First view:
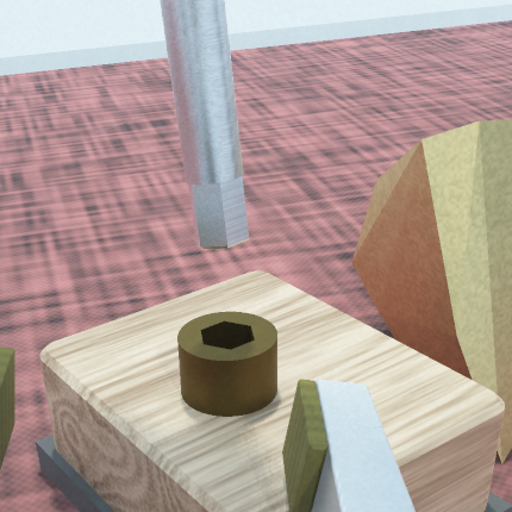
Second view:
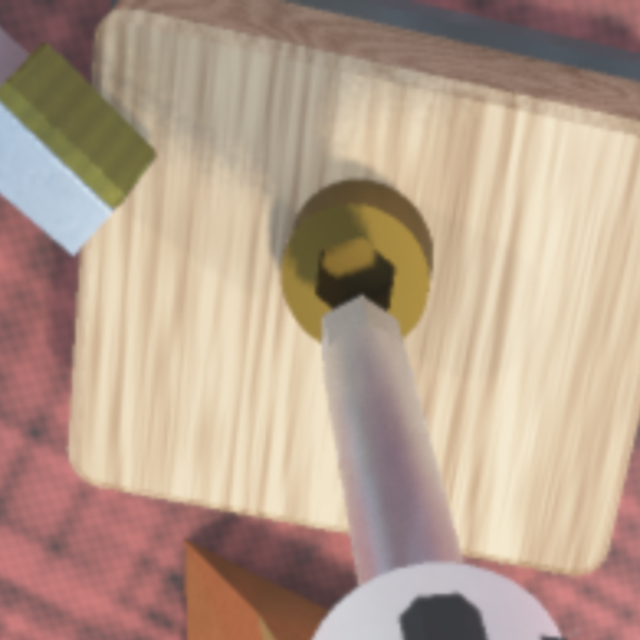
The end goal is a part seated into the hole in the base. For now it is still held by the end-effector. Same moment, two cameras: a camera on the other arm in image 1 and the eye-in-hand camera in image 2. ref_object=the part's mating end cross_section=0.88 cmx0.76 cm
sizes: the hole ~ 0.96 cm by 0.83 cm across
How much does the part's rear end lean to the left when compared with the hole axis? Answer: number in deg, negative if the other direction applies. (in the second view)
-8.3

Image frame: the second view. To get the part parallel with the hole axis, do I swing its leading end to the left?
no

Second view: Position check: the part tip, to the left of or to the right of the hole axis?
right

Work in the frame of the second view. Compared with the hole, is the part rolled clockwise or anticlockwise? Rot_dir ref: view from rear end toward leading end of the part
anticlockwise

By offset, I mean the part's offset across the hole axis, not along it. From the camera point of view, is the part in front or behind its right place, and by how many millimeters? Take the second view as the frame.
Behind, 0.7 mm

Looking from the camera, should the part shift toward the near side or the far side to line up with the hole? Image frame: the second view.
Near side
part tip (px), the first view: [222, 241]
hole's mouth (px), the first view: [227, 334]
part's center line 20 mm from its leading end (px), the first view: [205, 107]
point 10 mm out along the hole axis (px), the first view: [225, 279]
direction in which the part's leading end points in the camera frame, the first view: [0.14, 0.88, 0.46]
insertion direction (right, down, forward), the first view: [0.05, 0.82, 0.57]
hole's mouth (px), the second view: [355, 280]
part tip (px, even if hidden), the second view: [358, 336]
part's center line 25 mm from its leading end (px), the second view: [379, 427]
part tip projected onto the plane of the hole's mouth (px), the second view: [368, 291]
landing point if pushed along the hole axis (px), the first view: [225, 329]
